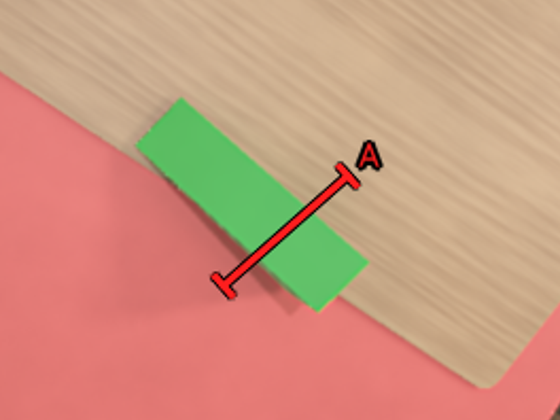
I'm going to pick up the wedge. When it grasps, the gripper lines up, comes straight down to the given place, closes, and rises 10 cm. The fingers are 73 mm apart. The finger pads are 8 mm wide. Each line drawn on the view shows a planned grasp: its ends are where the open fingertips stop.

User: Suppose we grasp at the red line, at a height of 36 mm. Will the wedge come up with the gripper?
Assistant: No.
